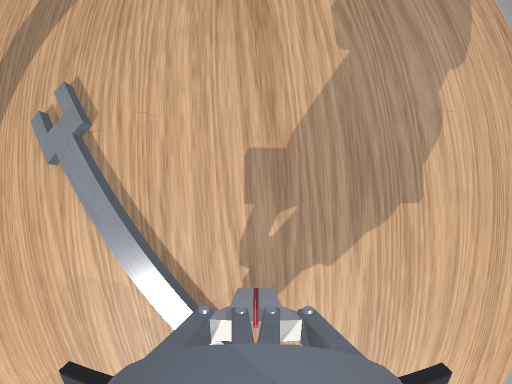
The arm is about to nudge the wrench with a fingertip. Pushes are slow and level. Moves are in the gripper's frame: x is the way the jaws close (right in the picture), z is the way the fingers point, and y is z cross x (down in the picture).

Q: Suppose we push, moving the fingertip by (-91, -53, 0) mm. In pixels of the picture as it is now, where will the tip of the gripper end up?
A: (98, 195)

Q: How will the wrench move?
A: It slides along with almost no turn.
